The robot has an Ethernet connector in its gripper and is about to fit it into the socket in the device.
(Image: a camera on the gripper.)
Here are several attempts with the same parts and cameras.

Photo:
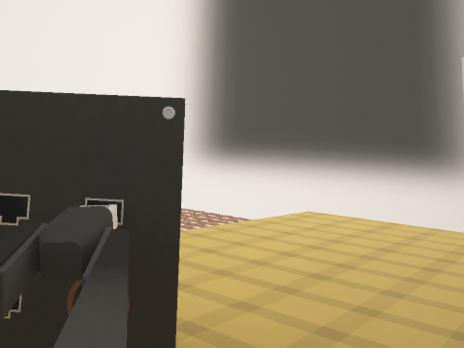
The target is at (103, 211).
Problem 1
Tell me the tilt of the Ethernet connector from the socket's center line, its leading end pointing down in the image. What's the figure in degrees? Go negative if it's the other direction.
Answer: -6

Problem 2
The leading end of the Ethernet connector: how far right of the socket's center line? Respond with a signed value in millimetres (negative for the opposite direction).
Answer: 0.0
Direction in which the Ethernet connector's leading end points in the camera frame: [0.09, 0.04, 1.00]

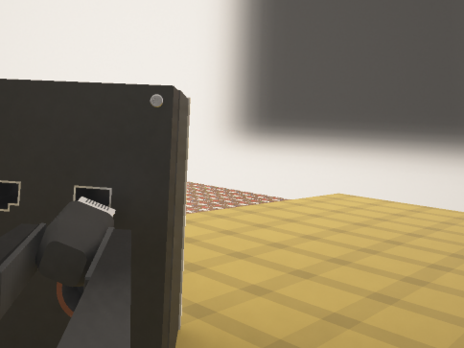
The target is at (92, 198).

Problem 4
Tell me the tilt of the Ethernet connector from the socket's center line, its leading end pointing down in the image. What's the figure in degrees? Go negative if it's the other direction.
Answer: -5

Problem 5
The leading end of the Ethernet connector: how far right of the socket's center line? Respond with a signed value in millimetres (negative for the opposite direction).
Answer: +3.4
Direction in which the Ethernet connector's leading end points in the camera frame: [0.05, 0.01, 1.00]

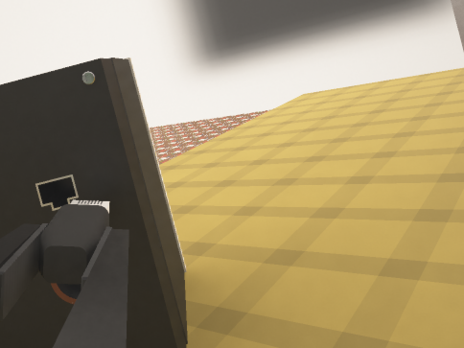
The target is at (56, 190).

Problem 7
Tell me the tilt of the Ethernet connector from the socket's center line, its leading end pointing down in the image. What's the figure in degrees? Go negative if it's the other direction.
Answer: +1

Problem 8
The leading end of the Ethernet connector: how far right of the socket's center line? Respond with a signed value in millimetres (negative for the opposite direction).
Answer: +13.2
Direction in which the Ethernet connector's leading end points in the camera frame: [0.00, -0.01, 1.00]
